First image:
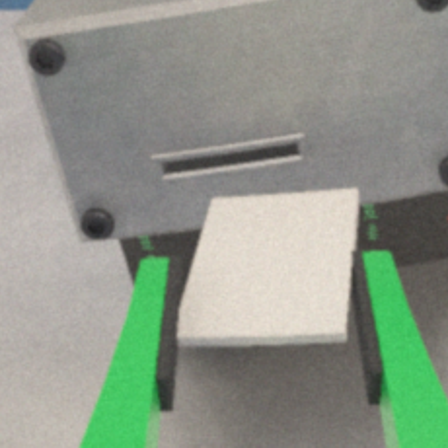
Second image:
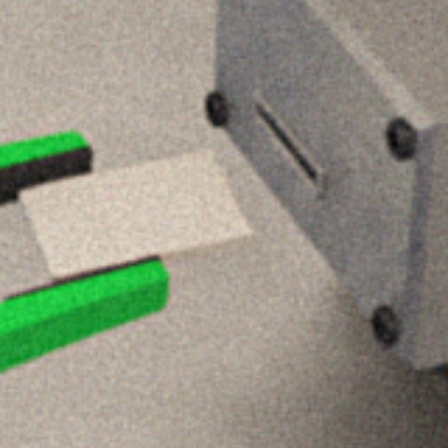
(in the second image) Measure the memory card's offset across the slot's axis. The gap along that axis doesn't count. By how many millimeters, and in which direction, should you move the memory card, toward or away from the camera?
7.1 mm away from the camera
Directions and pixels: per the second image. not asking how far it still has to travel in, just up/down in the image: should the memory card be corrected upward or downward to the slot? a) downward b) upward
b
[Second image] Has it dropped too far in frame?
Yes
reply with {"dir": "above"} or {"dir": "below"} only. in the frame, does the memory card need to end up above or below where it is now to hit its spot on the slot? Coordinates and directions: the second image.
{"dir": "above"}
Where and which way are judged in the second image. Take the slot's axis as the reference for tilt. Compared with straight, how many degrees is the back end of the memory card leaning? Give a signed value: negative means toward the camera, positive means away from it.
+9°
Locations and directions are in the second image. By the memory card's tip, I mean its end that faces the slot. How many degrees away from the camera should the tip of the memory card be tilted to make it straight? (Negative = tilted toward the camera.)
9°
